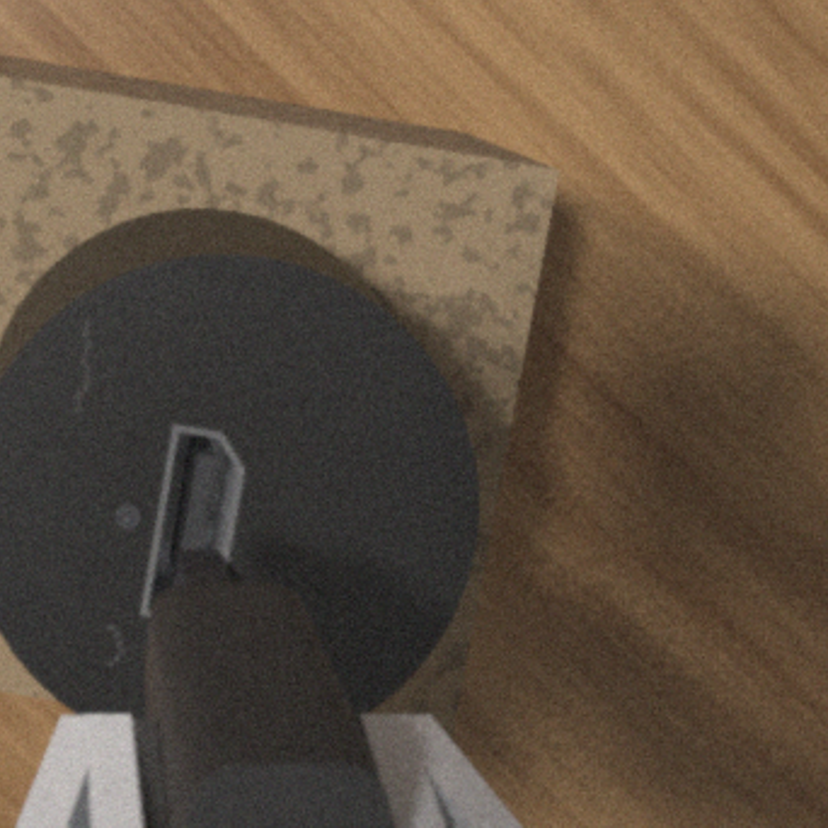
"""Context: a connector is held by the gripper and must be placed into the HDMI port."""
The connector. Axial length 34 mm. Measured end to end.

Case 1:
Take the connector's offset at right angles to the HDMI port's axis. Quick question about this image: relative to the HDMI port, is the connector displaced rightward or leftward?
It's displaced leftward.

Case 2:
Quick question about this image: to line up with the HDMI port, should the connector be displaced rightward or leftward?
It should be displaced rightward.

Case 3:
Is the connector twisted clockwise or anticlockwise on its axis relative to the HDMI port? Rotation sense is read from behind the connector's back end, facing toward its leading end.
anticlockwise

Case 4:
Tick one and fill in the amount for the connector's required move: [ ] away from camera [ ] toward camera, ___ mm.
Toward camera, 2 mm
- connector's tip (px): (209,649)
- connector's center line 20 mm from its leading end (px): (248,785)
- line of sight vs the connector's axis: 22°
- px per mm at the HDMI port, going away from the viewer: 12.4
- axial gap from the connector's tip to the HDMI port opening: 21 mm
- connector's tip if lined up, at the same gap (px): (214,620)
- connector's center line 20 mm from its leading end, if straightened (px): (235,783)
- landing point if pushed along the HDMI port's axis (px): (190,551)
